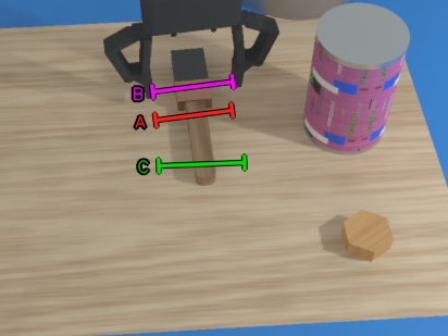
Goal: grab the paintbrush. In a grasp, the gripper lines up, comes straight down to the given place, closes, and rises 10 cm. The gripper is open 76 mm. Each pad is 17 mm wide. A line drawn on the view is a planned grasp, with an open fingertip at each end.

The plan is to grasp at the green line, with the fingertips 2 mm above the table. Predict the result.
It's held firmly, and lifts cleanly.
